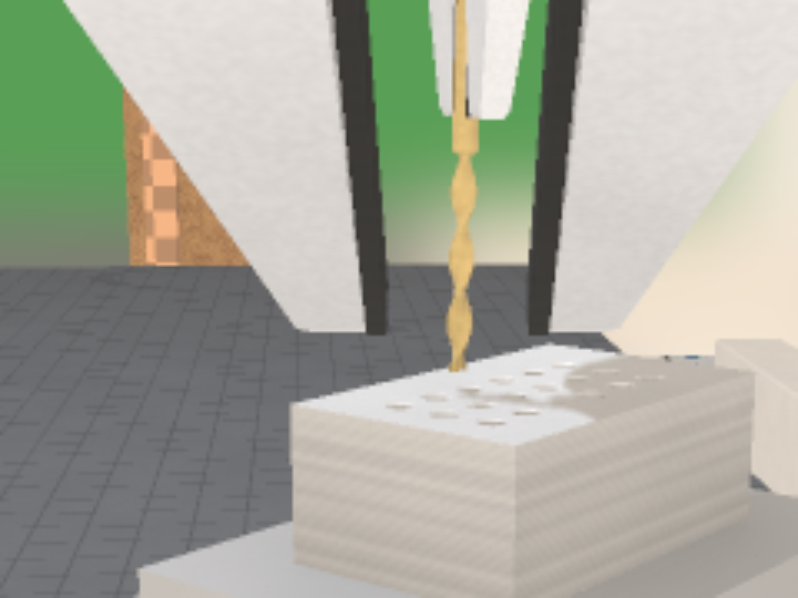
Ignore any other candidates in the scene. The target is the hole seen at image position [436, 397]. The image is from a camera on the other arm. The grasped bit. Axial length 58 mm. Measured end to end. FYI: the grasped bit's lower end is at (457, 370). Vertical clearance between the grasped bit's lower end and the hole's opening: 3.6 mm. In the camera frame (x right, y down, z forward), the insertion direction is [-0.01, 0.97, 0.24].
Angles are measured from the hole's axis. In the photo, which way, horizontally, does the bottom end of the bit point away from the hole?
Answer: Left
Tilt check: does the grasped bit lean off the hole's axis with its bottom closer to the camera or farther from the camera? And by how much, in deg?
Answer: Closer, 1°
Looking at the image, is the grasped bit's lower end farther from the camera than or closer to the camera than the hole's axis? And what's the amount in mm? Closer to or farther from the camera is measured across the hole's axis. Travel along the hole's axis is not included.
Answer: Hard to tell from this view: somewhere between 1.0 mm closer and 9.0 mm farther. I'd look again from closer, or from another side.
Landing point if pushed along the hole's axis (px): (457, 393)
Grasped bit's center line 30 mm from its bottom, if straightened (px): (458, 168)
